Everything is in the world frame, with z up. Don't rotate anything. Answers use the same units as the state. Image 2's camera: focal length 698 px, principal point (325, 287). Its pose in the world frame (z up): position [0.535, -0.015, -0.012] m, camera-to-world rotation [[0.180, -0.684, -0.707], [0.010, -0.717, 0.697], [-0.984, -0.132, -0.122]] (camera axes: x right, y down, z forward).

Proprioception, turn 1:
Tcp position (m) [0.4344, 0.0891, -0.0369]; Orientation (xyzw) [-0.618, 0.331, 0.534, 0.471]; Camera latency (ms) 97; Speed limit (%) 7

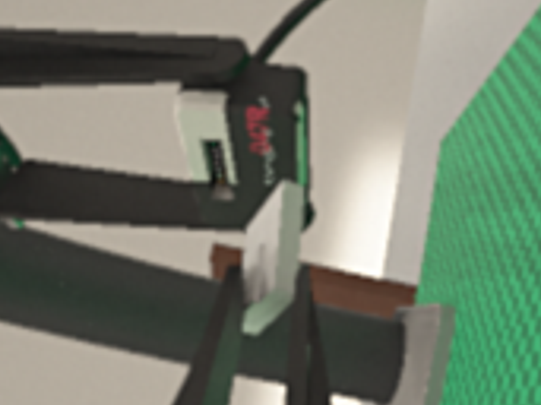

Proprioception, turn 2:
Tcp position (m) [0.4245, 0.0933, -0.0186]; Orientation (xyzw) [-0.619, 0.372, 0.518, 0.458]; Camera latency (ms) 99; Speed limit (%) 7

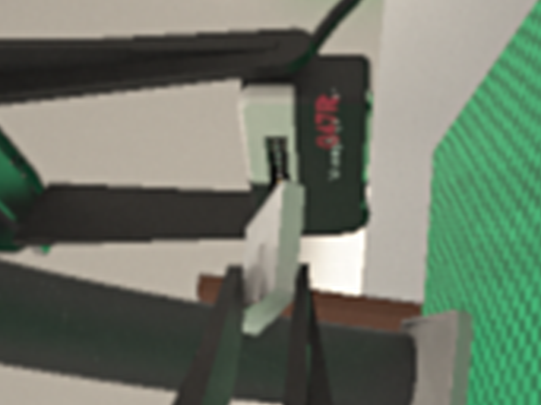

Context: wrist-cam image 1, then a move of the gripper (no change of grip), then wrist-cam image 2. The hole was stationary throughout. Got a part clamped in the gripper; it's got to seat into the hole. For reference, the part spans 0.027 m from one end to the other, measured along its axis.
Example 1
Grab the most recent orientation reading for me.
[-0.619, 0.372, 0.518, 0.458]

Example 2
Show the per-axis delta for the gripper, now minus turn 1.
[-0.0099, 0.0042, 0.0183]

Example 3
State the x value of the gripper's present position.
0.4245 m
